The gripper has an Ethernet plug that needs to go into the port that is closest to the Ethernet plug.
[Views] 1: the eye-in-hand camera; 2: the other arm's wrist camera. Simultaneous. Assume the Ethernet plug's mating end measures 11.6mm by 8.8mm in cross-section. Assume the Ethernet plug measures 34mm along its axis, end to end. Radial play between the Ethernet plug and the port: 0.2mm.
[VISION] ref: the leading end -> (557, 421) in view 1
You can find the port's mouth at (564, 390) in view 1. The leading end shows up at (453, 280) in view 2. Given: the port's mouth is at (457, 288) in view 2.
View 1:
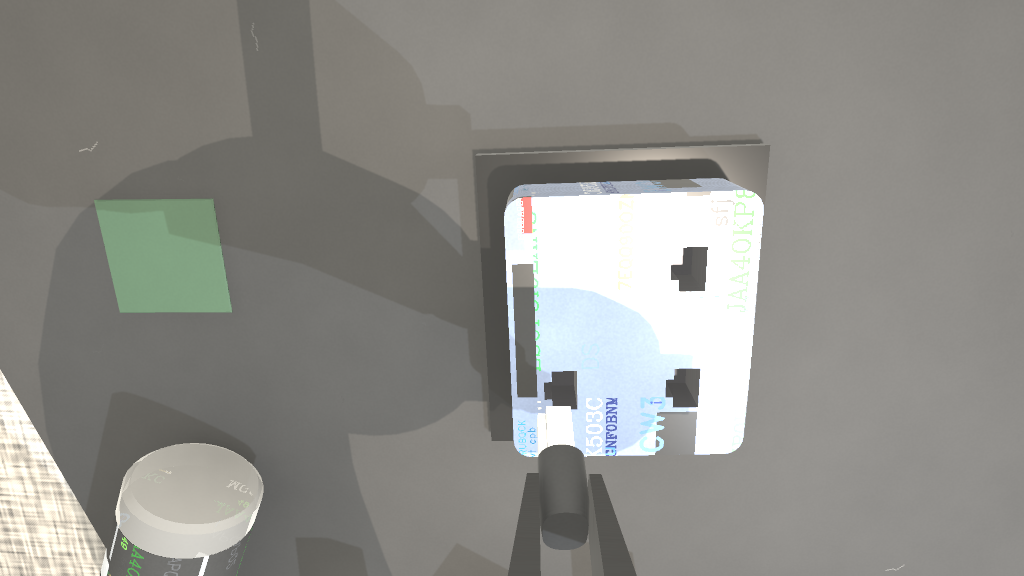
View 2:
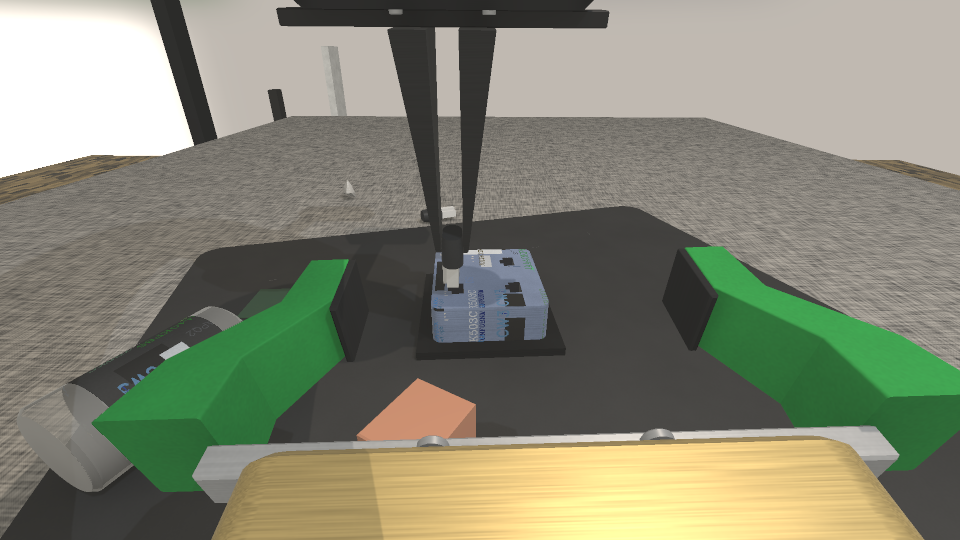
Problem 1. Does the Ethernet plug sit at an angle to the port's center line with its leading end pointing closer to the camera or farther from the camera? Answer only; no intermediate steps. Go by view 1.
closer

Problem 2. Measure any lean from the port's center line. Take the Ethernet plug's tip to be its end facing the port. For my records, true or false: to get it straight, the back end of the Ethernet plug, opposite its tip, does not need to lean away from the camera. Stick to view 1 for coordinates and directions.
True

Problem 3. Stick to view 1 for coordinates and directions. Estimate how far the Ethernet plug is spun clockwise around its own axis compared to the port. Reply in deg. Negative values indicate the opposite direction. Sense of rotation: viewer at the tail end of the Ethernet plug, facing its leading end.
2

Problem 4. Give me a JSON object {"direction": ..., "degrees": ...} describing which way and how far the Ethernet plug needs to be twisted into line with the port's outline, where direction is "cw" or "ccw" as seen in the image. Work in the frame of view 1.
{"direction": "ccw", "degrees": 2}

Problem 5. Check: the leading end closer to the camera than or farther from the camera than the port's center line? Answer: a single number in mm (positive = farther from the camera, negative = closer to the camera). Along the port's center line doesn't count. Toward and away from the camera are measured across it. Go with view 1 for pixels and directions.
5
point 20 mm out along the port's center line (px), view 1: (568, 428)
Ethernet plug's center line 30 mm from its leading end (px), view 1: (564, 515)
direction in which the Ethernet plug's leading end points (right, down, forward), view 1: [0.00, -0.54, 0.84]
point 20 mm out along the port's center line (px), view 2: (456, 258)
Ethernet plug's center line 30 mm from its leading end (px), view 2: (452, 239)
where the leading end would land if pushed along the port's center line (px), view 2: (453, 292)
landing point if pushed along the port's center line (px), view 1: (556, 406)

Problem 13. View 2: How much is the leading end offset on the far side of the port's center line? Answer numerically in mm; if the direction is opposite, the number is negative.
-5

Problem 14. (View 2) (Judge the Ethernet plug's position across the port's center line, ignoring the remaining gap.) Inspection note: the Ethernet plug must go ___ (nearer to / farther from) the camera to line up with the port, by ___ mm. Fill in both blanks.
Farther from, 5 mm
